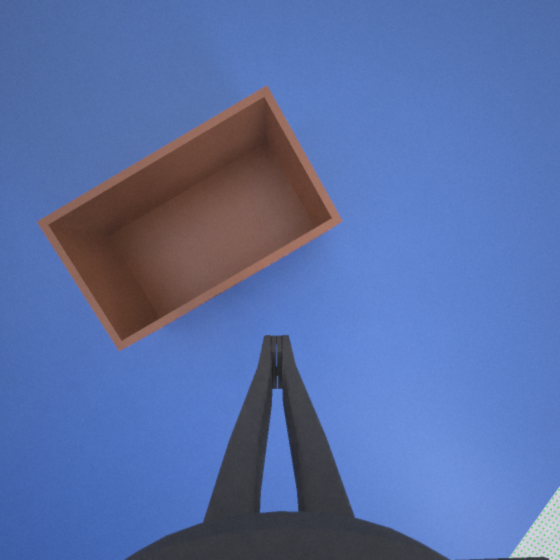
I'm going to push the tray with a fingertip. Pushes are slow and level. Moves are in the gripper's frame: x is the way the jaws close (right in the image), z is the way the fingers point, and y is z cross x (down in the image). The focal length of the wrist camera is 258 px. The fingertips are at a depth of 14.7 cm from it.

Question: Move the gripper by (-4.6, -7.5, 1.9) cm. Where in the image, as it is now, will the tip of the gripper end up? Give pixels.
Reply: (191, 216)

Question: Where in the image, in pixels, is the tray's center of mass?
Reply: (207, 229)

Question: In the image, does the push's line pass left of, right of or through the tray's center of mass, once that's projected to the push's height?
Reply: Through it

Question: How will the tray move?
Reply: It slides along with almost no turn.

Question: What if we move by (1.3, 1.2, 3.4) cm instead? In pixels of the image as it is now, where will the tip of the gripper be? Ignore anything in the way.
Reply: (295, 340)
